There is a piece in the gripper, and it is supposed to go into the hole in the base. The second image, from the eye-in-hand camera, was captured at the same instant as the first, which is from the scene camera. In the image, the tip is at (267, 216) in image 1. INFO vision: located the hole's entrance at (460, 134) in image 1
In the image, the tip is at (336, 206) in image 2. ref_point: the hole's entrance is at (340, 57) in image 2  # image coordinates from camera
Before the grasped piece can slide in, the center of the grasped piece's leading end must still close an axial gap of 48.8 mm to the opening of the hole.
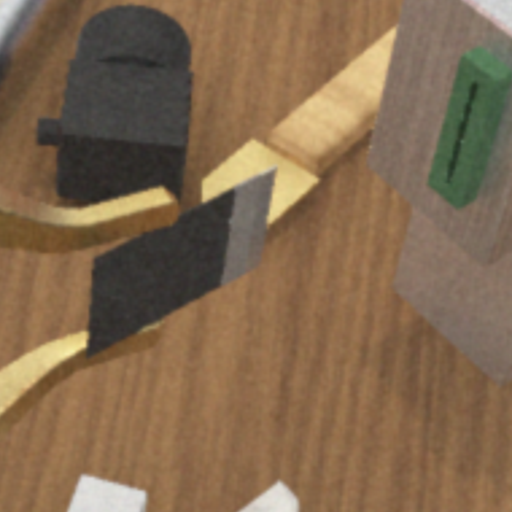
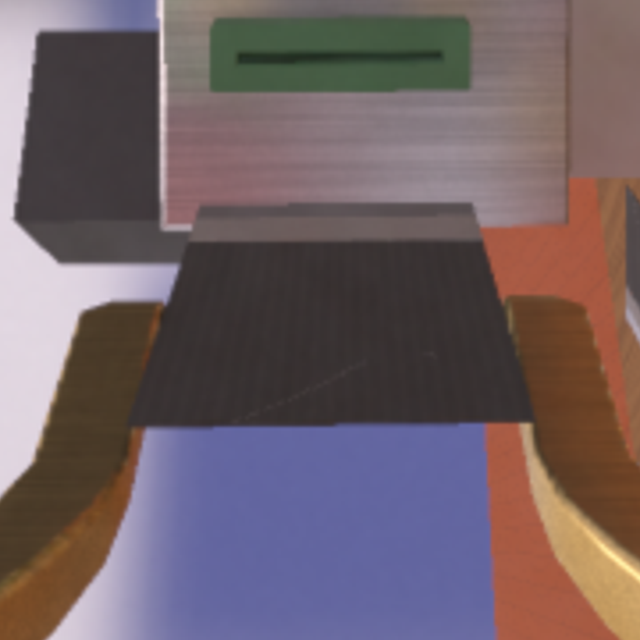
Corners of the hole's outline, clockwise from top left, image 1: (471, 80), (477, 84), (448, 186), (443, 181)
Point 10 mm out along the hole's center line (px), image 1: (425, 153)
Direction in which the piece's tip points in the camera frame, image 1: [0.80, -0.38, 0.46]
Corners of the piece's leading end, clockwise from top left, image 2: (205, 204), (467, 201), (467, 208), (205, 210)
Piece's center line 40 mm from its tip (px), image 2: (332, 404)
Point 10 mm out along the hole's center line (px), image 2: (340, 75)
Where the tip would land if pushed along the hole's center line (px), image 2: (339, 86)
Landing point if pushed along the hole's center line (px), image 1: (446, 122)
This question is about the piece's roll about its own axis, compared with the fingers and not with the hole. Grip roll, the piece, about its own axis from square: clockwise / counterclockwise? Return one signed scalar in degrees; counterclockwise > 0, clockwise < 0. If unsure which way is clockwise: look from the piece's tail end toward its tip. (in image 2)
0.0
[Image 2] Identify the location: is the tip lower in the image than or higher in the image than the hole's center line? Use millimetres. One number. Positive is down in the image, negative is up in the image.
+4
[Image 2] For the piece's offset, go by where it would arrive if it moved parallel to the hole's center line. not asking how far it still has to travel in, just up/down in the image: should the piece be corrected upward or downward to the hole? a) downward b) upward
b
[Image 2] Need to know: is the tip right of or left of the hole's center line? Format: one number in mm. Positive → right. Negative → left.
0
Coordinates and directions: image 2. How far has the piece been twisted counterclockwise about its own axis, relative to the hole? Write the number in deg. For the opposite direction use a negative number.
0.0
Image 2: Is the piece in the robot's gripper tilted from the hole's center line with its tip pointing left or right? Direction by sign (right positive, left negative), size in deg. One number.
0.0
